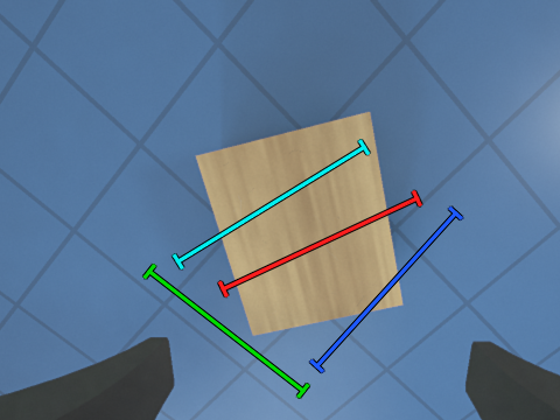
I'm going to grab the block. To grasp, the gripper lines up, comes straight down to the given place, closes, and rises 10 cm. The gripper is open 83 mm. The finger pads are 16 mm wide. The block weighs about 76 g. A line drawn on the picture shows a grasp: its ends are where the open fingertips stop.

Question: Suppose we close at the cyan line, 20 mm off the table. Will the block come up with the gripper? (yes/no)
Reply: no
